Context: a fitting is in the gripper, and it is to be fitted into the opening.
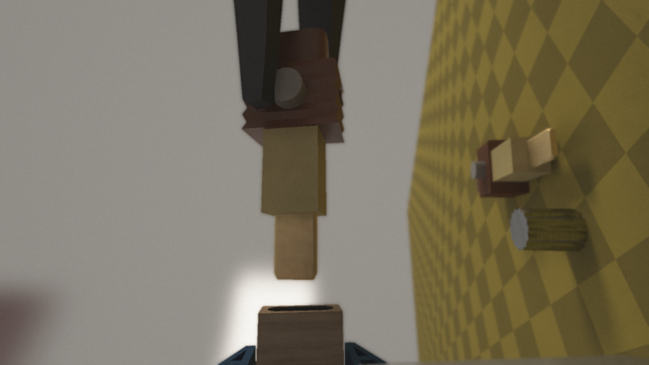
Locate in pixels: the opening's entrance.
(300, 308)
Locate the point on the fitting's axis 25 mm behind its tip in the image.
(296, 192)
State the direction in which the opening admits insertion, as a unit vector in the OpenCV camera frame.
[0.01, 0.98, -0.19]
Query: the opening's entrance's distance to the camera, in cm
8.0 cm
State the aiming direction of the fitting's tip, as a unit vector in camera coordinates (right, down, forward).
[0.01, 0.98, -0.19]
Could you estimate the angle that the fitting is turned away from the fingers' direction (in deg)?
0
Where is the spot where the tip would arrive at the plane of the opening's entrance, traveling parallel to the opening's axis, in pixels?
(295, 298)
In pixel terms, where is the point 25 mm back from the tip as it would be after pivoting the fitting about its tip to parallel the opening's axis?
(296, 192)
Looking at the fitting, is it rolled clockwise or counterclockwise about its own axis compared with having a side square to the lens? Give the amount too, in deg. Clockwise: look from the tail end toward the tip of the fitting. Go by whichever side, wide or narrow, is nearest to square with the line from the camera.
14 degrees clockwise
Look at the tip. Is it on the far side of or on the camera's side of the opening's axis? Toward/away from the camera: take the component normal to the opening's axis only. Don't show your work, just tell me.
Far side
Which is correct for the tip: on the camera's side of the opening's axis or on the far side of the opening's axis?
Far side
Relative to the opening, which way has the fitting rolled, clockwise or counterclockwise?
Clockwise
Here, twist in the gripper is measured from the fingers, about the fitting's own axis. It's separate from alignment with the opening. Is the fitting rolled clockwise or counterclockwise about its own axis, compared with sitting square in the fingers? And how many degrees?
22 degrees counterclockwise
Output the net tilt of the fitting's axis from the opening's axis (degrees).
0
